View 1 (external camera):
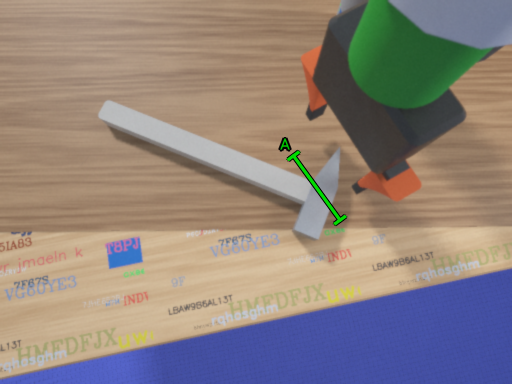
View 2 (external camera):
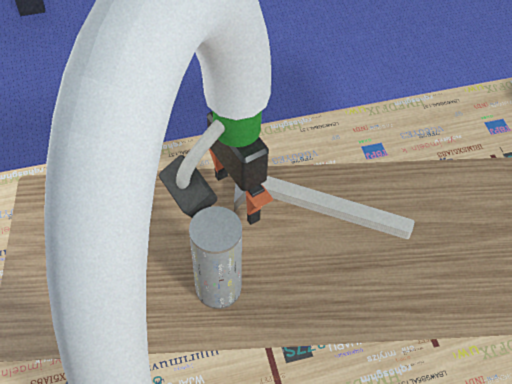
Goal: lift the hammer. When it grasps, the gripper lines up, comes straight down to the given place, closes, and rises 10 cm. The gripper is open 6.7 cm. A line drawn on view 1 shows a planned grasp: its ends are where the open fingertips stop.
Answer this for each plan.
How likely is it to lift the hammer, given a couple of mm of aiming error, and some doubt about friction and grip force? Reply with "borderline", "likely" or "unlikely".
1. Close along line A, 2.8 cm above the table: unlikely
